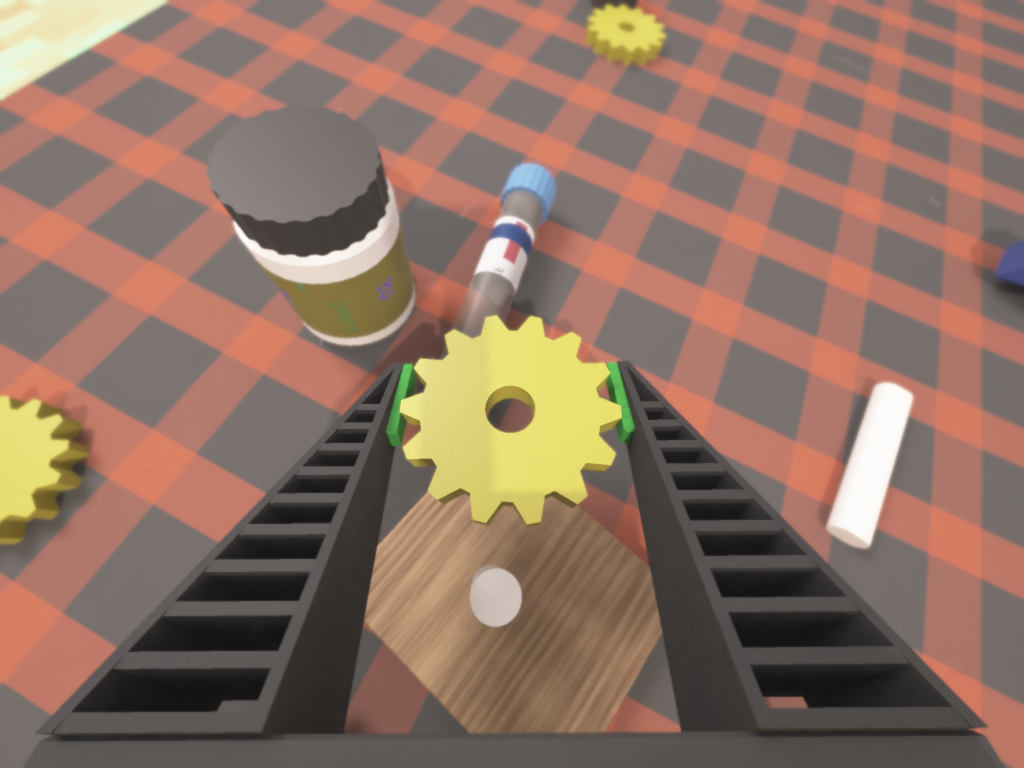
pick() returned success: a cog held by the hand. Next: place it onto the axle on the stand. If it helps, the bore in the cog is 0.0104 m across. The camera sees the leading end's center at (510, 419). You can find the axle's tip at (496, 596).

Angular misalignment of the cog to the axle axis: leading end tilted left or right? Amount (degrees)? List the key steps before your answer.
Leading end at (510, 419)
10 mm back along its center line: (510, 404)
If it were straight, that would be at (514, 404)
The difference has a component of 4.4 px left
At about 5.01 px/mm, that's 4.4 / 5.01 = 0.9 mm
Its back end leans asin(0.9 / 10) = 5° that way, so its leading end points right
Answer: right, 5 deg
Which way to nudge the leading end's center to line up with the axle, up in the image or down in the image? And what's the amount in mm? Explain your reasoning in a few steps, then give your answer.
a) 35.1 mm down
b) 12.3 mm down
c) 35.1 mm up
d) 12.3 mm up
Leading end at (510, 419), axle at (496, 596)
Gap along the axis ≈ 3.9 mm
Pushed straight on, it lands at (509, 425)
Its miss has a component of 170.8 px up in the image
Scale that way ≈ 4.86 px/mm
Offset = 170.8 / 4.86 = 35.1 mm
Answer: a
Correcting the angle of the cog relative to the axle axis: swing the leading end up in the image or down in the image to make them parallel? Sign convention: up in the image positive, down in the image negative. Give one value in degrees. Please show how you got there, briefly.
Leading end at (510, 419)
10 mm back along its center line: (510, 404)
If it were straight, that would be at (514, 404)
The difference has a component of 0.3 px up in the image
At about 4.73 px/mm, that's 0.3 / 4.73 = 0.1 mm
Its back end leans asin(0.1 / 10) = 1° that way, so its leading end points down in the image
Answer: 1
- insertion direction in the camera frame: [-0.08, 0.39, 0.92]
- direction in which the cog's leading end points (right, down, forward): [0.01, 0.39, 0.92]
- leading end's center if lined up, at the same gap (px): (497, 598)
